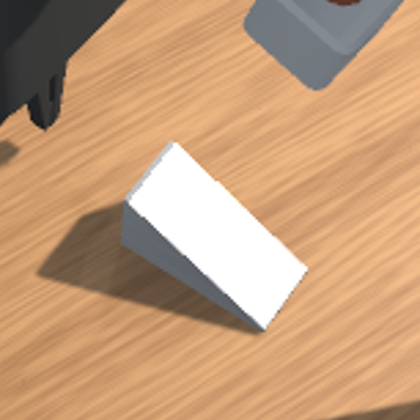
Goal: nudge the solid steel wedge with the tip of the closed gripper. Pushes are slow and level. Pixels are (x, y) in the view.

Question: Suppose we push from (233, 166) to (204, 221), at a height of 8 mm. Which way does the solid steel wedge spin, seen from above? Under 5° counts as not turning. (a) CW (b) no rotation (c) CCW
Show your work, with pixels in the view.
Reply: In the view, it goes mostly down.
The center of mass is at (196, 231). Projected to the push's height, it's at (195, 235).
The push's line passes through the center of mass.
Pushing down, through the center of mass, slides it with almost no turn.
Answer: b
